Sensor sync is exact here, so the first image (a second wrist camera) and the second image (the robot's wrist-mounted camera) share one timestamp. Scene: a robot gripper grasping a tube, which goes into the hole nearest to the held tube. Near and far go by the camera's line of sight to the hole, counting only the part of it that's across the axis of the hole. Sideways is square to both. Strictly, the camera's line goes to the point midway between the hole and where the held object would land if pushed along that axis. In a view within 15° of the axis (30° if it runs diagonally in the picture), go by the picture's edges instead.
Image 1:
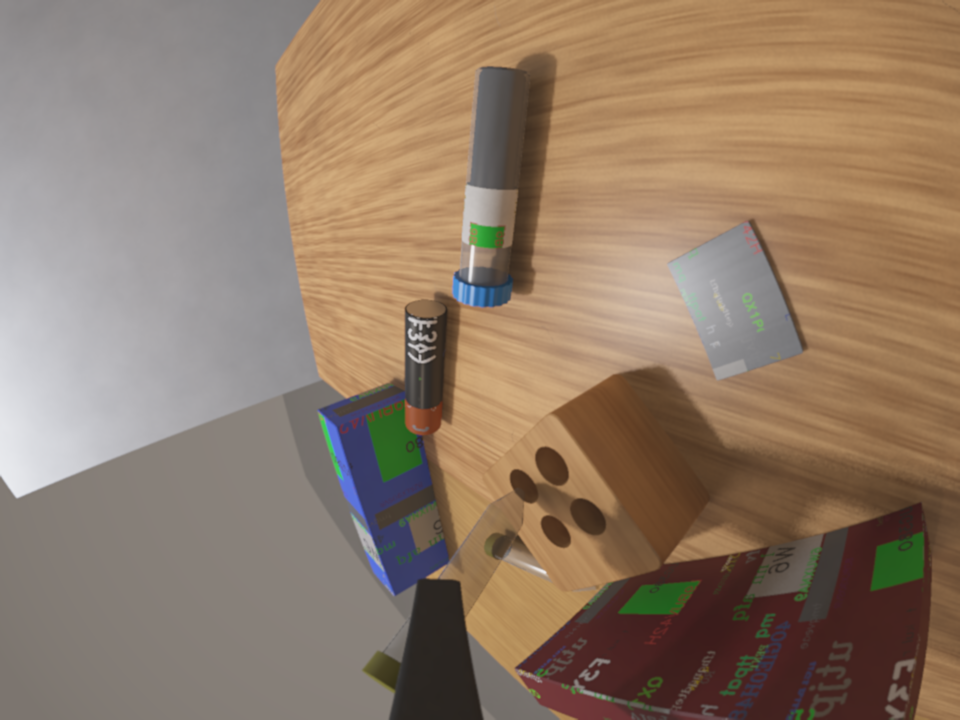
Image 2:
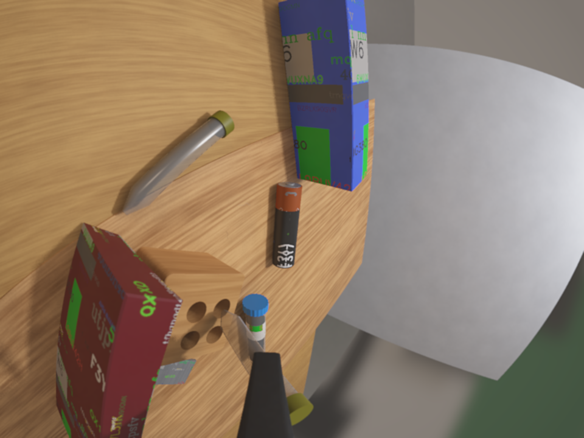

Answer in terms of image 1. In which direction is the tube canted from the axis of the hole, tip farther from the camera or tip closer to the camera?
Farther
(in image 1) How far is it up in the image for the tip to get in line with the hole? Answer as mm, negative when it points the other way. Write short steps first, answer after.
Tip at [520, 491], hole at [523, 486]
Gap along the axis ≈ 2.3 mm
Pushed straight in, it lands at [525, 487]
Its miss has a component of 2.1 px down in the image
Scale that way ≈ 3.3 px/mm
Offset = 2.1 / 3.3 = 0.6 mm
=> 0.6
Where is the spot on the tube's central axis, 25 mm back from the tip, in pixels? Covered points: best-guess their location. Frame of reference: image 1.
[479, 556]
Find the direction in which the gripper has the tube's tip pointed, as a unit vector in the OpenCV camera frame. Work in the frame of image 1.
[0.48, -0.49, 0.73]
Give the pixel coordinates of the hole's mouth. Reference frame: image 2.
[221, 308]
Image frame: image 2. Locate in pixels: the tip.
[223, 311]
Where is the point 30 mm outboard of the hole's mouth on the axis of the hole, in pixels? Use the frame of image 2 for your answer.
[265, 339]
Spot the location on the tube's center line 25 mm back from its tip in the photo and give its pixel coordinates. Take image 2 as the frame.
[244, 344]
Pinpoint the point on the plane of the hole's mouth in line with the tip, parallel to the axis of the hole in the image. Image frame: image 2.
[220, 309]
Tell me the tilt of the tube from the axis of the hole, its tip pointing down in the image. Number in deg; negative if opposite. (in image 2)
-16
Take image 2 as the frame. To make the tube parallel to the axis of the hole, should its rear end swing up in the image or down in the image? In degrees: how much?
16° up
